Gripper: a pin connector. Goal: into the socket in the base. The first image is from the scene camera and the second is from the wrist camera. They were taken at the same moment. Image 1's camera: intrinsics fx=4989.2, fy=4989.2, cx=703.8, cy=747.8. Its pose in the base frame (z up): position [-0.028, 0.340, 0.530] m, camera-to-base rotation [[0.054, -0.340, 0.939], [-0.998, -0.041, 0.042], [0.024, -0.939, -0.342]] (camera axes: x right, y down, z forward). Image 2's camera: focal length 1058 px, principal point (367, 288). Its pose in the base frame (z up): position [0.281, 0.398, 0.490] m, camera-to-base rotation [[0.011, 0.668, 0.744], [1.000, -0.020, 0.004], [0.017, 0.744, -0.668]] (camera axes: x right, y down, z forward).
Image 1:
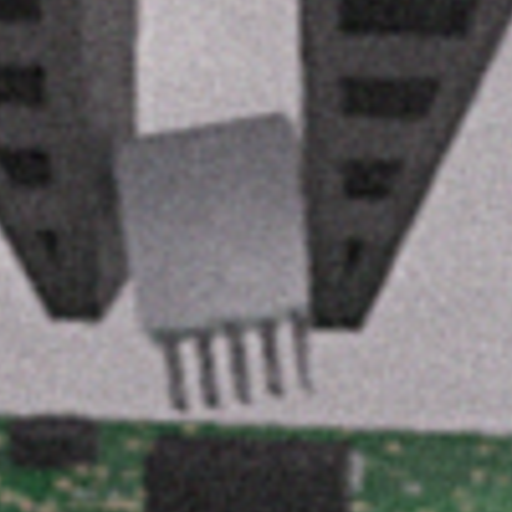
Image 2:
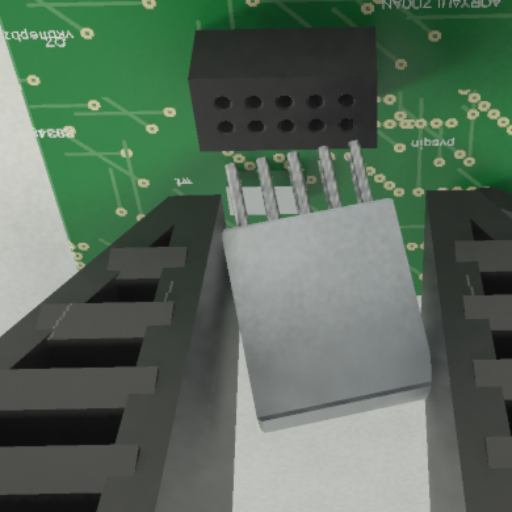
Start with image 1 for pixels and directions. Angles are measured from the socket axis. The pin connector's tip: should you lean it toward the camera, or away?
away

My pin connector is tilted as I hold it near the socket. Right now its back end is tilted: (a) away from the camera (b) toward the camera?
a

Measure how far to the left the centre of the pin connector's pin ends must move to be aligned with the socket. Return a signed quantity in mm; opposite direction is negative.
-0.3

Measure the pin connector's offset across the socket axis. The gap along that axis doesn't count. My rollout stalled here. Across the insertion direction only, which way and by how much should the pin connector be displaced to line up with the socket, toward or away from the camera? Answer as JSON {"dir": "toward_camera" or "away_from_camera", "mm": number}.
{"dir": "toward_camera", "mm": 2.1}

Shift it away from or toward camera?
Toward
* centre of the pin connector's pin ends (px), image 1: (244, 400)
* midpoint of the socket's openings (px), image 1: (248, 450)
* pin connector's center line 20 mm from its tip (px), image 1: (208, 148)
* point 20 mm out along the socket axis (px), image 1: (247, 196)
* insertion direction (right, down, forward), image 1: [-0.02, 0.94, 0.34]
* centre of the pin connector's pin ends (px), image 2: (293, 160)
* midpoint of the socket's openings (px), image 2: (285, 114)
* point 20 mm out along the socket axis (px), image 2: (276, 294)
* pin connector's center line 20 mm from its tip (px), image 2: (344, 394)
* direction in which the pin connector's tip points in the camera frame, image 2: [-0.22, -0.94, 0.27]
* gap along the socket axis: 3.4 mm
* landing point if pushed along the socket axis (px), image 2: (294, 133)
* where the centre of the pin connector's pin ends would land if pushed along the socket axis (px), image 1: (244, 443)

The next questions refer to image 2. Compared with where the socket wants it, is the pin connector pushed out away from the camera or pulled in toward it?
Pushed out
